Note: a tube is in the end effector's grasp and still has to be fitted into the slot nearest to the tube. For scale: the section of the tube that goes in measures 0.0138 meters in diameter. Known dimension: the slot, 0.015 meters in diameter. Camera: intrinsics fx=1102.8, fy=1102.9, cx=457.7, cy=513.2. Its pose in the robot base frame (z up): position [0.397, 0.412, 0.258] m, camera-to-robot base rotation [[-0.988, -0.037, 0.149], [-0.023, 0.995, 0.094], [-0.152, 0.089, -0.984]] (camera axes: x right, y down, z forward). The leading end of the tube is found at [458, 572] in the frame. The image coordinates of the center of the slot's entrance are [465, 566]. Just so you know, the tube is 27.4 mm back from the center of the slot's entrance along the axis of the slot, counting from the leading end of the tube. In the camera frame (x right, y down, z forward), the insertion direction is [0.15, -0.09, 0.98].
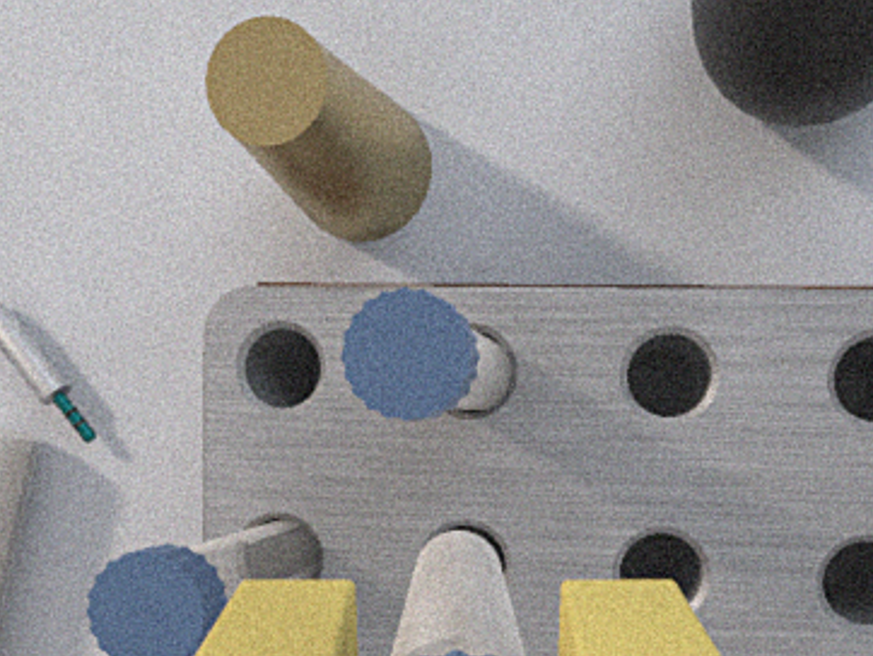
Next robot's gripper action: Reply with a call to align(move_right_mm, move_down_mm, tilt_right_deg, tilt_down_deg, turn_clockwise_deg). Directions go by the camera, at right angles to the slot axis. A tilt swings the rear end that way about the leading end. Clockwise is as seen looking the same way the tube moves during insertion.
align(-2.9, 2.8, -9, 0, 0)
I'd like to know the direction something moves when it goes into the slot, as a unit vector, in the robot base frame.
[0.00, 0.00, -1.00]
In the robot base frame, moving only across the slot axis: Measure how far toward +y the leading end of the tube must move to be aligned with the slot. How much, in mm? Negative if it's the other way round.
3
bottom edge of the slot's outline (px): [465, 605]
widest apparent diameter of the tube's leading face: 77 px
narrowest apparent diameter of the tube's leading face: 76 px
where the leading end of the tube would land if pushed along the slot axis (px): [480, 551]
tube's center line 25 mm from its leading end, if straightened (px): [430, 598]
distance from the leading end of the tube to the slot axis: 4 mm
